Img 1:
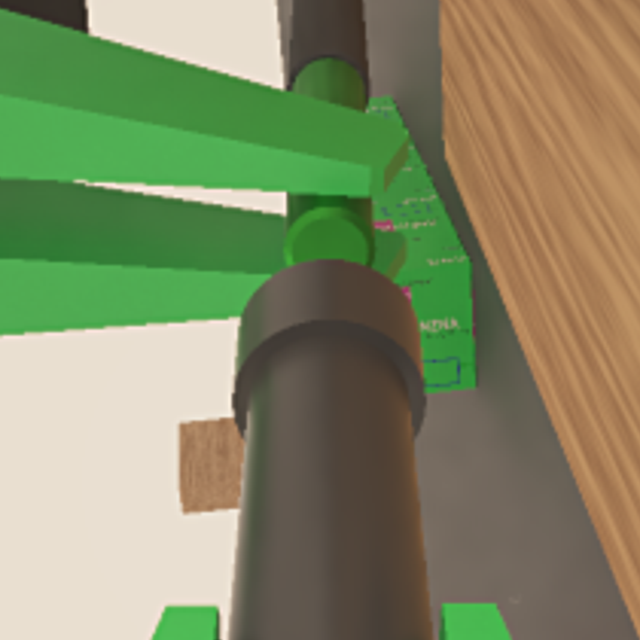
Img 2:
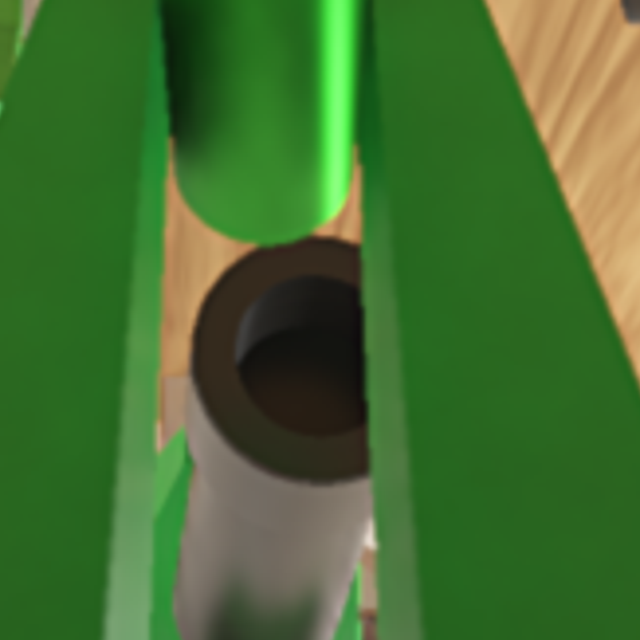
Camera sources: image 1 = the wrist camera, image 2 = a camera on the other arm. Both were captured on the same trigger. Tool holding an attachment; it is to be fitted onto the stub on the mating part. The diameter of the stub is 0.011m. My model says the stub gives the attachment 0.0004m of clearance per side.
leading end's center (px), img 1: (328, 339)
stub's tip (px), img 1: (329, 252)
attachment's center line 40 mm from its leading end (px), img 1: (330, 590)
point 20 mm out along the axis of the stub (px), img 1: (330, 326)
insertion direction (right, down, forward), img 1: [0.02, -0.52, 0.85]
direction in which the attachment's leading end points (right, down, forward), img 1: [0.01, -0.58, 0.81]
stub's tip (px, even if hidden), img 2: (263, 164)
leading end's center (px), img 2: (317, 354)
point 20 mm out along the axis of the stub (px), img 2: (263, 292)
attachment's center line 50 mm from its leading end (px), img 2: (268, 551)
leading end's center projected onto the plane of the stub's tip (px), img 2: (328, 168)
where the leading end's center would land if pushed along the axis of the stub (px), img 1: (327, 222)

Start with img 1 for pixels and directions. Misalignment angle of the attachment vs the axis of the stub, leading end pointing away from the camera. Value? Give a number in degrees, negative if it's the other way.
-4

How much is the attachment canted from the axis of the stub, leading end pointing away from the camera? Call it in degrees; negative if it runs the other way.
-4

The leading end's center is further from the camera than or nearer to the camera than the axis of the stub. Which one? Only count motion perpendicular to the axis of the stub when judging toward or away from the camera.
nearer

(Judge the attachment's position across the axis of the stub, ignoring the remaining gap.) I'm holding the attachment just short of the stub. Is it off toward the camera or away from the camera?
It's off toward the camera.

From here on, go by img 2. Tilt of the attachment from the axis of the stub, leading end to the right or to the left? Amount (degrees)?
right, 4°

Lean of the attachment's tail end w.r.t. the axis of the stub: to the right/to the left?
left
